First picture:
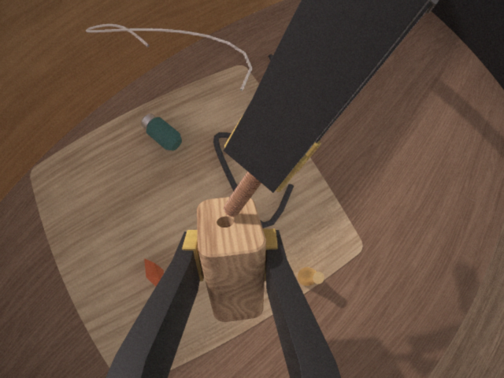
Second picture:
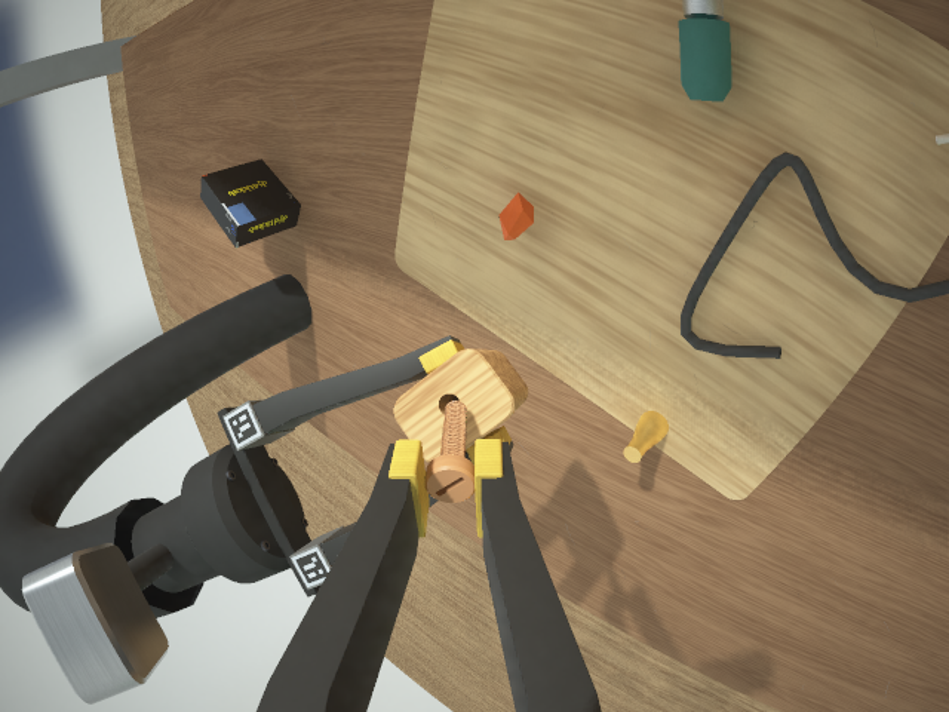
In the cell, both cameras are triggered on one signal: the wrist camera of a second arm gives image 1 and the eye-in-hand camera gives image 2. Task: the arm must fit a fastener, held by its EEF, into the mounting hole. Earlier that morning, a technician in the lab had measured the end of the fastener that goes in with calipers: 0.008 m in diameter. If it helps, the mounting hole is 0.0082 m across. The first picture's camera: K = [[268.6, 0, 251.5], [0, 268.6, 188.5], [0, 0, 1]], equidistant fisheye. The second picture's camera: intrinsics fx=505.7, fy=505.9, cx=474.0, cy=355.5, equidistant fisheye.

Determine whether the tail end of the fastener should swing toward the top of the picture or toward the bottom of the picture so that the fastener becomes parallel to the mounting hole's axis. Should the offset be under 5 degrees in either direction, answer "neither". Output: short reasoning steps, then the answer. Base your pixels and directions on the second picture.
Tip at [456, 409]
30 mm back along its center line: [451, 466]
If it were straight, that would be at [433, 420]
The difference has a component of 47.8 px toward the bottom of the picture
At about 3.28 px/mm, that's 47.8 / 3.28 = 14.6 mm
Its tail end leans asin(14.6 / 30) = 29° that way, so its tip points toward the top of the picture
Answer: Up
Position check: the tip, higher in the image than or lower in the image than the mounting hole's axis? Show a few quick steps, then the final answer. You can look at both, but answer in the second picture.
Tip at [456, 409], mounting hole at [449, 404]
Gap along the axis ≈ 4.5 mm
Pushed straight in, it lands at [459, 408]
Its miss has a component of 3.0 px toward the bottom of the picture
Scale that way ≈ 2.75 px/mm
Offset = 3.0 / 2.75 = 1.1 mm
Answer: Lower
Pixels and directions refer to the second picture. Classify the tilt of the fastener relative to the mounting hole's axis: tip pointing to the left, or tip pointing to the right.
Left
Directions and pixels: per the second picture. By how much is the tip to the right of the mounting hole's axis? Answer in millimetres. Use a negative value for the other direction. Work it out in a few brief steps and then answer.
Tip at [456, 409], mounting hole at [449, 404]
Gap along the axis ≈ 4.5 mm
Pushed straight in, it lands at [459, 408]
Its miss has a component of 9.5 px to the right
Scale that way ≈ 2.7 px/mm
Offset = 9.5 / 2.7 = 3.5 mm
Answer: 3.5
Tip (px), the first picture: [230, 210]
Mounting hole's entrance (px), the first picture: [225, 221]
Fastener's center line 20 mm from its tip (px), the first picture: [251, 182]
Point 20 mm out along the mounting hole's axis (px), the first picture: [221, 186]
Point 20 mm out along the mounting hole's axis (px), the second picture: [434, 411]
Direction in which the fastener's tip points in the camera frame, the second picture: [0.01, -0.49, 0.87]
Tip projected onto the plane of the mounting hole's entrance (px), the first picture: [230, 218]
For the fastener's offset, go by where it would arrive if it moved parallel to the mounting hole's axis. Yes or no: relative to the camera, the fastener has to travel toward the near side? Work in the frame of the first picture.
Yes
